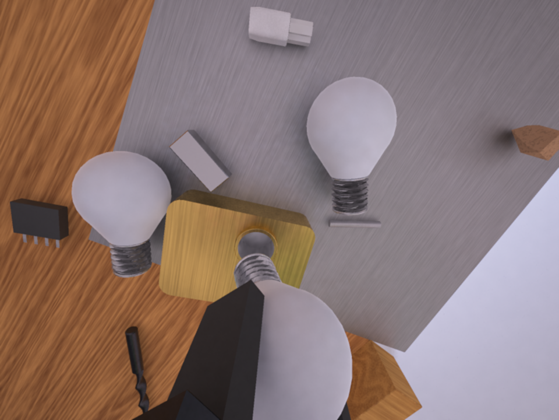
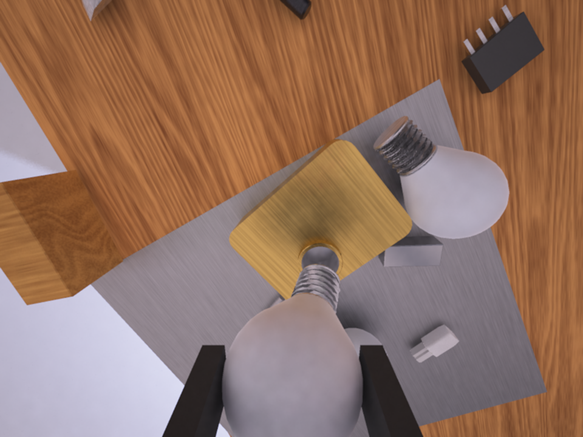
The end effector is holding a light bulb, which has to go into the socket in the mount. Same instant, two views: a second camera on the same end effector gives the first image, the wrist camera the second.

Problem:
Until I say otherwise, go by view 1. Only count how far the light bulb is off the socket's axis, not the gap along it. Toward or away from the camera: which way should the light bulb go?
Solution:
Toward the camera
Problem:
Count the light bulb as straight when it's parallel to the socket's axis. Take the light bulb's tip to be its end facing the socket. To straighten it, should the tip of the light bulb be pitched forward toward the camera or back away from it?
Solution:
The tip should be pitched back away from the camera.
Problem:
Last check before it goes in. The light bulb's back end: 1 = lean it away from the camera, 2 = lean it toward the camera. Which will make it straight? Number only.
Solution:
2
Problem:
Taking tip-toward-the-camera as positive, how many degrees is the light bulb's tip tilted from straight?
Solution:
5.1 degrees
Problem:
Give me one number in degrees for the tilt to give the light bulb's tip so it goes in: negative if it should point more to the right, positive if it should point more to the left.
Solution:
-15.0°
